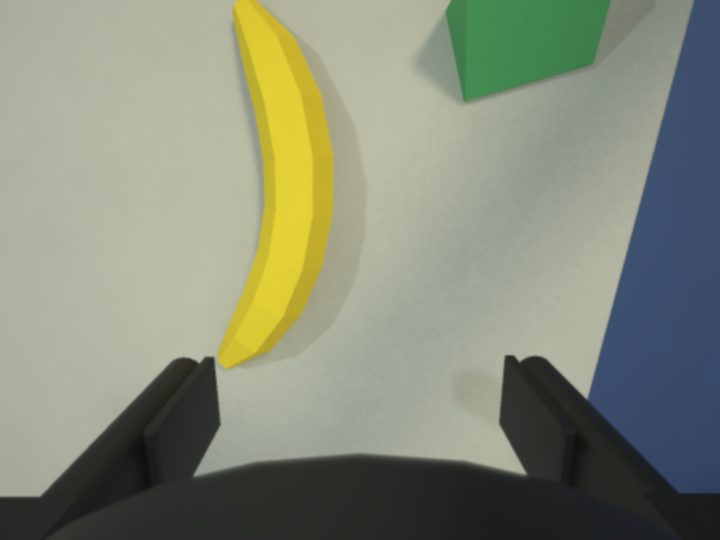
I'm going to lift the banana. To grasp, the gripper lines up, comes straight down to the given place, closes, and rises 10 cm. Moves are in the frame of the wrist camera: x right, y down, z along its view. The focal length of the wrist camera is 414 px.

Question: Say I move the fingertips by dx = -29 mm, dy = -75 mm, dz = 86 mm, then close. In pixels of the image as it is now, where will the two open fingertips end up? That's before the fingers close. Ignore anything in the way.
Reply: (218, 169) and (372, 169)

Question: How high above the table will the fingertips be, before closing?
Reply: 5 mm

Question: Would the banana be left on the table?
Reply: No.
